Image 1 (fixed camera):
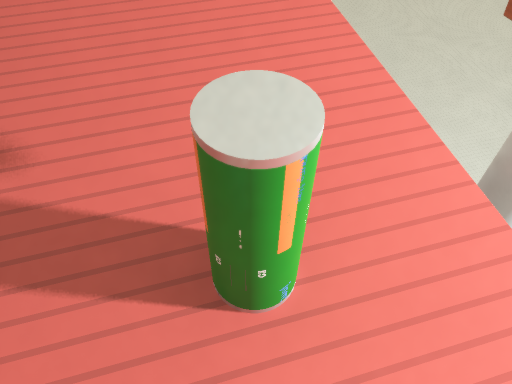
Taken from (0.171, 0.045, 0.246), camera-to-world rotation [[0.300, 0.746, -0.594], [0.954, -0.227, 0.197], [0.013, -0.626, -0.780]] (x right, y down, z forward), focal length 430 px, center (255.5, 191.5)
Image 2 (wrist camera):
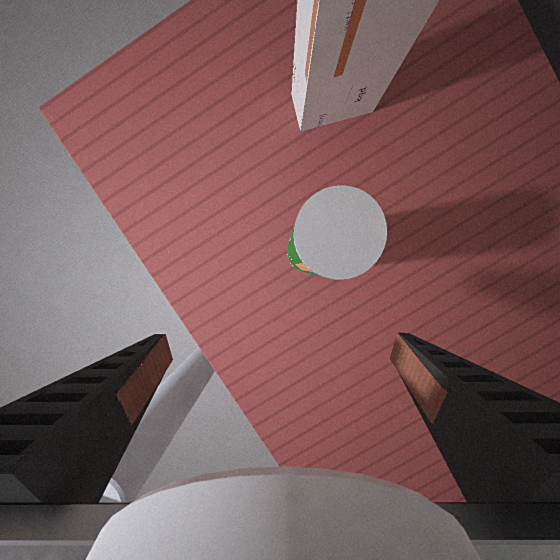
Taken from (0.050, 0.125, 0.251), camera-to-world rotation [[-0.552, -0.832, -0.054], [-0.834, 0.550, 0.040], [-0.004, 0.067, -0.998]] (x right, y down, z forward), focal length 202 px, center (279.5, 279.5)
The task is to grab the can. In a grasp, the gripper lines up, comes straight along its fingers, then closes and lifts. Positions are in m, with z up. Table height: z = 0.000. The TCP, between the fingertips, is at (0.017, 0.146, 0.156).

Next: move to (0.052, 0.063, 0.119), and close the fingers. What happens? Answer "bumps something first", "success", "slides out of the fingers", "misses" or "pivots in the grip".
success

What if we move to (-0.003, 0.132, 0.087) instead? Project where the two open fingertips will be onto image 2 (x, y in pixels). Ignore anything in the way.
(243, 324) and (373, 323)

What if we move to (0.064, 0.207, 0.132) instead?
(63, 322) and (241, 321)
